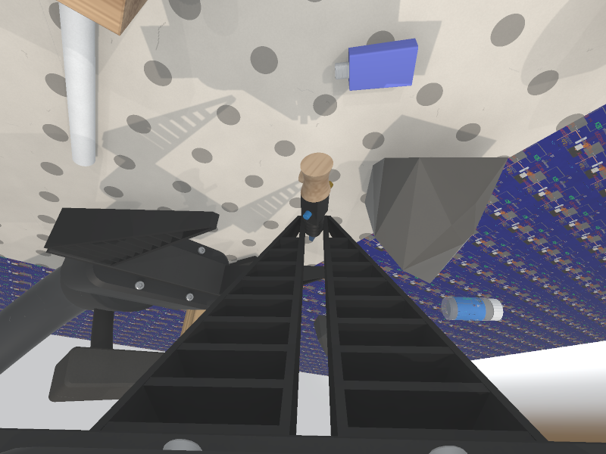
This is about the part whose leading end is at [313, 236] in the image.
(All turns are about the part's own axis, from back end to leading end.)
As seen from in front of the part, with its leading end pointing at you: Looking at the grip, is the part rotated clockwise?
No
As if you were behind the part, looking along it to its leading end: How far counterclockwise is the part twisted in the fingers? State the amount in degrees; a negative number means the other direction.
-30
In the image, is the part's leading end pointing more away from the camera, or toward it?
Away
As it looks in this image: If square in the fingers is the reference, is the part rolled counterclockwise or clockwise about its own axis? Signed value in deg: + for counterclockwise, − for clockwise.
-30
